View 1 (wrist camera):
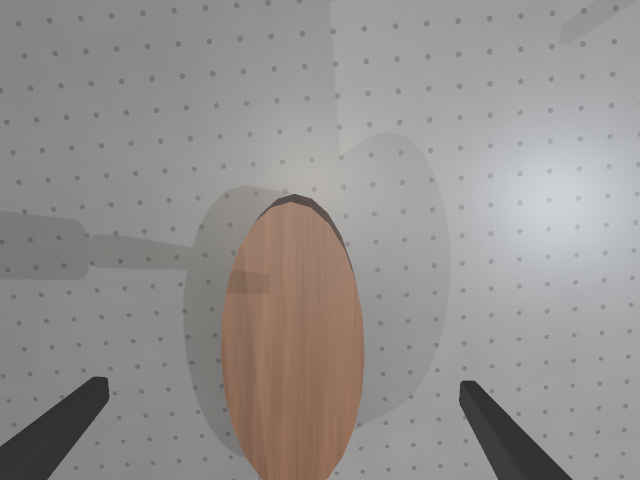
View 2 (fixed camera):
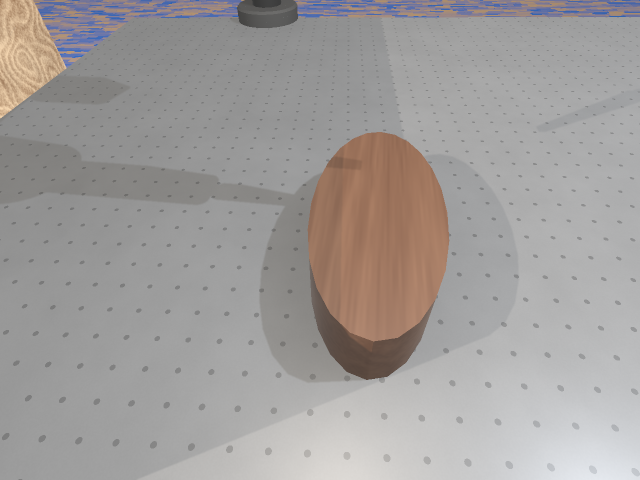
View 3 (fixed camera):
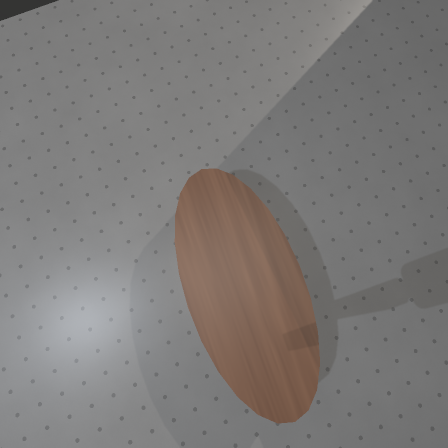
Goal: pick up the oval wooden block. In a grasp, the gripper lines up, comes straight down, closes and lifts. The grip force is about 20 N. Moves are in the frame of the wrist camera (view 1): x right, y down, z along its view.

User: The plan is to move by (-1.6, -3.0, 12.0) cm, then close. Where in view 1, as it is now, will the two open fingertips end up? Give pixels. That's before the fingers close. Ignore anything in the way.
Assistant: (173, 269) and (370, 271)

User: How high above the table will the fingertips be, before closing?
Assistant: 0.9 cm

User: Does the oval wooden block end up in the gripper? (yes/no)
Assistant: yes
